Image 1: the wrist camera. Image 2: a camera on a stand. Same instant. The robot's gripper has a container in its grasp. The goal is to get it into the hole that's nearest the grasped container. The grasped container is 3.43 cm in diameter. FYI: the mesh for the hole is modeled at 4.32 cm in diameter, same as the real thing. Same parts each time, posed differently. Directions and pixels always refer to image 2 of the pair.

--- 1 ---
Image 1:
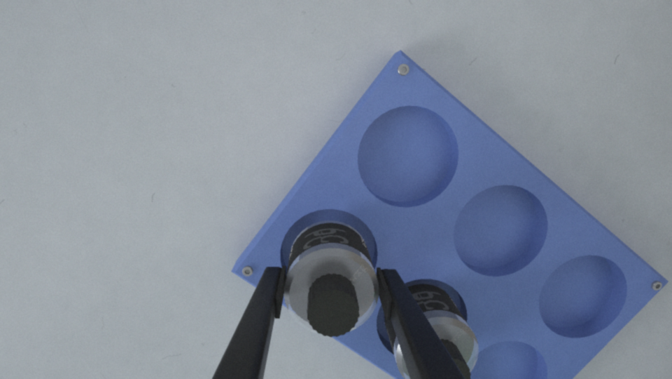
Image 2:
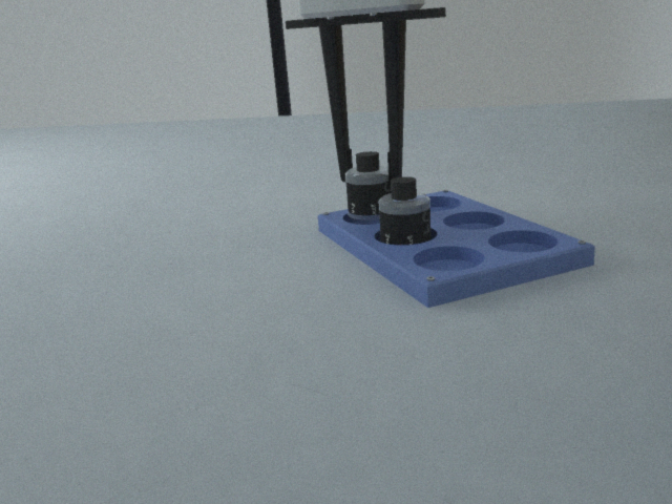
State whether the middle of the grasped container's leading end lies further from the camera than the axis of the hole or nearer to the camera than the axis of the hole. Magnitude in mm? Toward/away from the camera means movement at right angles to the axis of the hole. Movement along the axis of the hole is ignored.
0.0 mm
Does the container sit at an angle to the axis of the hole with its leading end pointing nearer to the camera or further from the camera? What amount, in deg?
0.0°
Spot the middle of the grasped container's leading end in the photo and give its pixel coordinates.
(371, 215)
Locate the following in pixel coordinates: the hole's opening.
(371, 215)
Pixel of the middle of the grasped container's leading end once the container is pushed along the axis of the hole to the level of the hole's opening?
(371, 215)
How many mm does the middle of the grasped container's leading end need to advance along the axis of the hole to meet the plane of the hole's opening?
0.2 mm

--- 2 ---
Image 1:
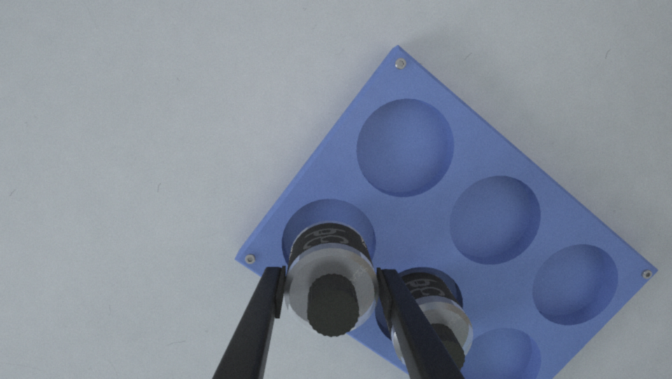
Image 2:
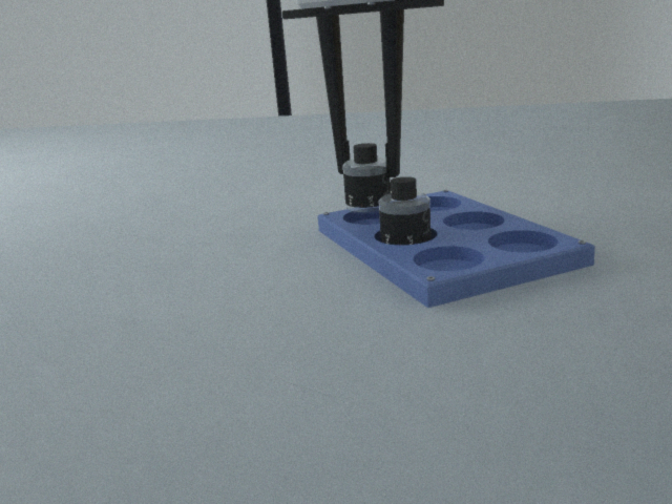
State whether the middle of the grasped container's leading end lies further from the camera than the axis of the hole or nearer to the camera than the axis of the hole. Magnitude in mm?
2.4 mm nearer
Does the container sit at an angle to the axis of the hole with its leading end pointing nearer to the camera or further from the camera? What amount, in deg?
0.0°
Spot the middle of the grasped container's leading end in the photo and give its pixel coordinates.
(368, 208)
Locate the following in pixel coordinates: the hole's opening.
(371, 215)
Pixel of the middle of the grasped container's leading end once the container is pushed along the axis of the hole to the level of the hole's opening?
(369, 216)
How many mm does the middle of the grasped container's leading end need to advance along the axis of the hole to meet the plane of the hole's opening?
7.0 mm

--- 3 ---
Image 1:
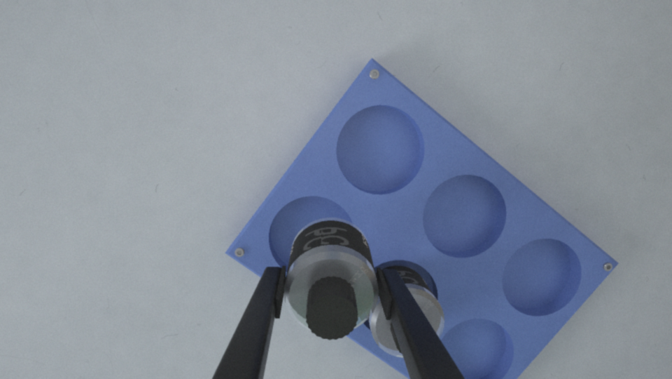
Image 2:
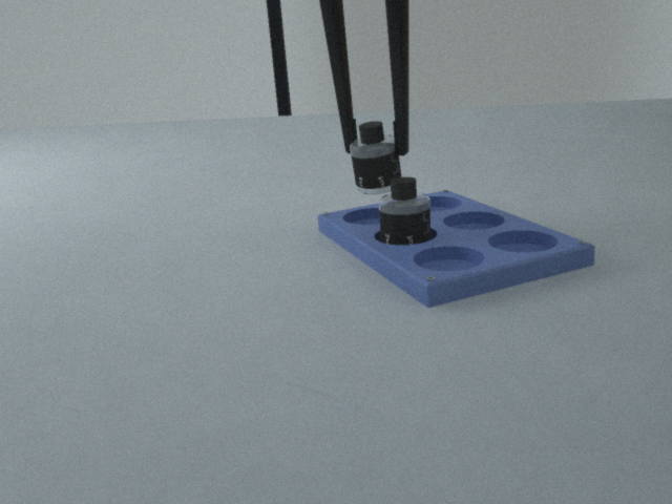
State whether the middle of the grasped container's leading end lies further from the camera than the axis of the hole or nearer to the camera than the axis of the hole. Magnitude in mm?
3.1 mm nearer
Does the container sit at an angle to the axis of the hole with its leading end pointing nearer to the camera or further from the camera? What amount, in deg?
6.4° further
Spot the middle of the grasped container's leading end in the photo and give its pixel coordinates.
(379, 186)
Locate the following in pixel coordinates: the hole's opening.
(371, 215)
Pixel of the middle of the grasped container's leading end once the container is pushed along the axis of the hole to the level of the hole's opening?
(381, 216)
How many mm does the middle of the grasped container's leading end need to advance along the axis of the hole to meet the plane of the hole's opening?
23.0 mm

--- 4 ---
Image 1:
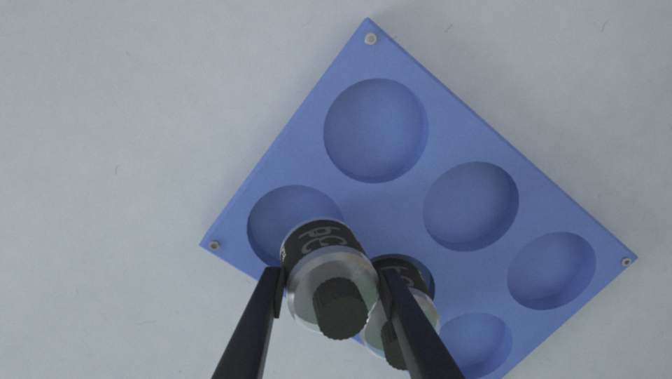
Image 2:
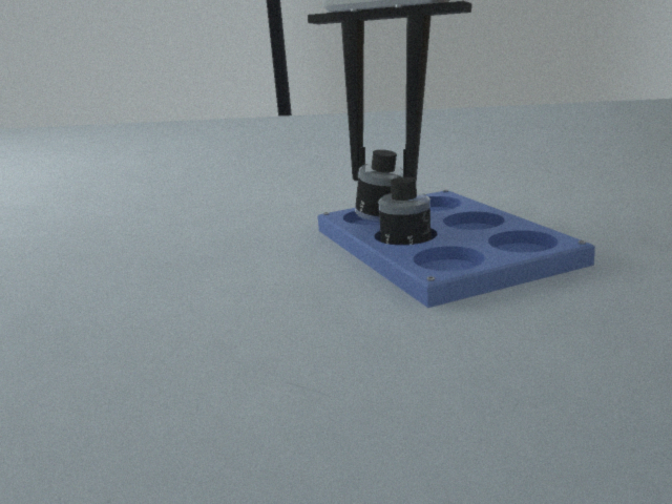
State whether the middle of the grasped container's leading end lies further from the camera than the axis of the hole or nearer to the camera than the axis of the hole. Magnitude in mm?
11.5 mm nearer
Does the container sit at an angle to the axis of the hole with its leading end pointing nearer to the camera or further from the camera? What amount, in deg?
4.1° further
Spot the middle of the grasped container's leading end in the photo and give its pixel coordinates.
(377, 215)
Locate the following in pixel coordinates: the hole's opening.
(371, 215)
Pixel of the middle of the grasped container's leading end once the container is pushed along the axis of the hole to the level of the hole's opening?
(378, 219)
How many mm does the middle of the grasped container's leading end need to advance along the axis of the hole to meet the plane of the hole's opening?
3.7 mm
